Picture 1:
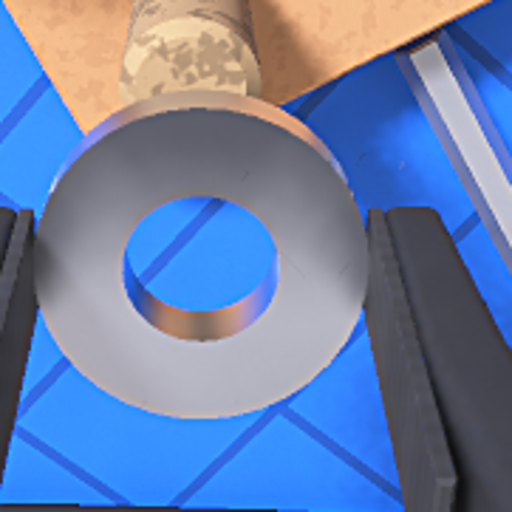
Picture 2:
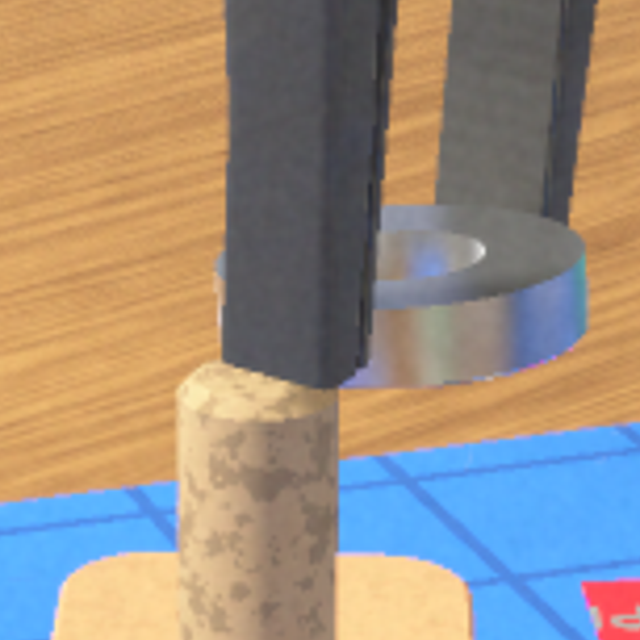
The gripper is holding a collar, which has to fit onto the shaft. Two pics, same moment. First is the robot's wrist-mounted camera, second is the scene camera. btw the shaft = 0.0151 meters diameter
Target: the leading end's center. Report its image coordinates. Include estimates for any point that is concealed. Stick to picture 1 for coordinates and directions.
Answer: (200, 243)

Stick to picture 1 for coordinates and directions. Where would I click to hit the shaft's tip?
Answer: (190, 91)

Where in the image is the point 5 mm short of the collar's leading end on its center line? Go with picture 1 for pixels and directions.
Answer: (200, 261)

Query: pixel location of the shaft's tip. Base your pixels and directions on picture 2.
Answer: (258, 376)

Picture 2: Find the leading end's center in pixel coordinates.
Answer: (403, 332)

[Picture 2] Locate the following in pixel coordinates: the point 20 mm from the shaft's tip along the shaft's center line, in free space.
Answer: (259, 170)

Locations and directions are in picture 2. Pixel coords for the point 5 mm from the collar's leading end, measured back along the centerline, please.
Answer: (400, 280)

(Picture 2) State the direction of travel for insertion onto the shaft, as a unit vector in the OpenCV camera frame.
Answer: [0.01, 0.94, 0.34]

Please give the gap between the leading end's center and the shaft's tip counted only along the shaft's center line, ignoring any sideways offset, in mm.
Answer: 6.5 mm

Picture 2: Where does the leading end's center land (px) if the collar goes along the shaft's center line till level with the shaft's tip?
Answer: (402, 399)

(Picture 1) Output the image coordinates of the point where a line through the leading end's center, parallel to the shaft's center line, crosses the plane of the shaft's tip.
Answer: (200, 217)

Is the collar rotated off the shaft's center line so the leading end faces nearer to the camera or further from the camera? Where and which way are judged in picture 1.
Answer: further

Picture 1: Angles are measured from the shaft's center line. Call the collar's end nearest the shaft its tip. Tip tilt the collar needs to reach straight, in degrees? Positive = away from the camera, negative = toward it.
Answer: -4°

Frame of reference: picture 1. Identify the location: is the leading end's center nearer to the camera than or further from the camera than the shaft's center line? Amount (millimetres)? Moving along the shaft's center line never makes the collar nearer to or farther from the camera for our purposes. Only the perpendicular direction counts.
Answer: further, 14.5 mm

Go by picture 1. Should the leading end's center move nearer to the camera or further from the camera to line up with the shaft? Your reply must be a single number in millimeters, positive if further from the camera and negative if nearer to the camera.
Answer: -14.5

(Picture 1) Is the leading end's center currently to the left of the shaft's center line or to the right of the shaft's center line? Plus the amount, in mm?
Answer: right, 1.2 mm

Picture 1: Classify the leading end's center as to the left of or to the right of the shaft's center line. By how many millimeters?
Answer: right, 1.2 mm

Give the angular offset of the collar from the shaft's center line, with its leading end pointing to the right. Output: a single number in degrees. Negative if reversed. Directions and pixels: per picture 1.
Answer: 0

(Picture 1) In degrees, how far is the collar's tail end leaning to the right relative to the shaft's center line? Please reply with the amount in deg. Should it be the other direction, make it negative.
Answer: 0
